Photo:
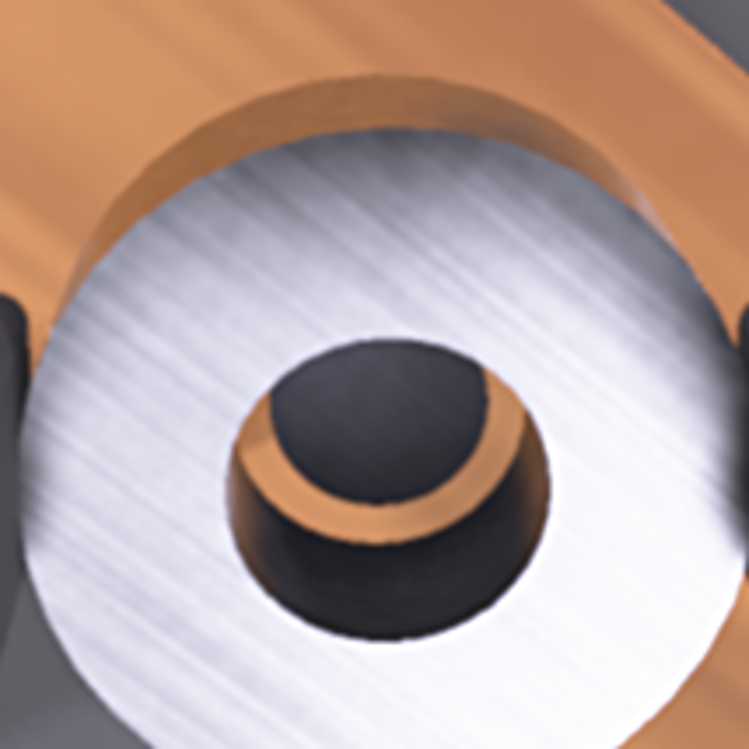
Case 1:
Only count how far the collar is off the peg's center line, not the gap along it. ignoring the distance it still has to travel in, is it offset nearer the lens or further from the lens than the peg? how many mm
nearer the lens, 1.0 mm
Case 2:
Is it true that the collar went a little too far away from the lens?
No
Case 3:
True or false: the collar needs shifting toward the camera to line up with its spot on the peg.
False
